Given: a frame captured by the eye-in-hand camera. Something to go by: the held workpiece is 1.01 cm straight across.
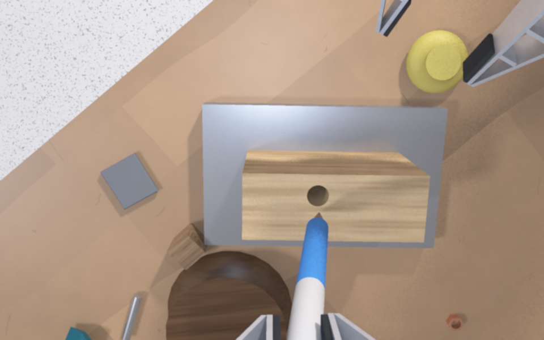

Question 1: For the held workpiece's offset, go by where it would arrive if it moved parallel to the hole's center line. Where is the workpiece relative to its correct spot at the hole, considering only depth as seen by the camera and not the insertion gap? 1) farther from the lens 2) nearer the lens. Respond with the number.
1
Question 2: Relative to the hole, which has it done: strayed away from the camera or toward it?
away
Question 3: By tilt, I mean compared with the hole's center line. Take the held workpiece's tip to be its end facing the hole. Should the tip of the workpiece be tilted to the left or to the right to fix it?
The tip should be tilted to the left.
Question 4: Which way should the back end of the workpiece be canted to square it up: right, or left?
It should be canted right.
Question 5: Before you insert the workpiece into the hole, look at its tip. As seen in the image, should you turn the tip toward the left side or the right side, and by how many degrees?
The left side, 8 degrees
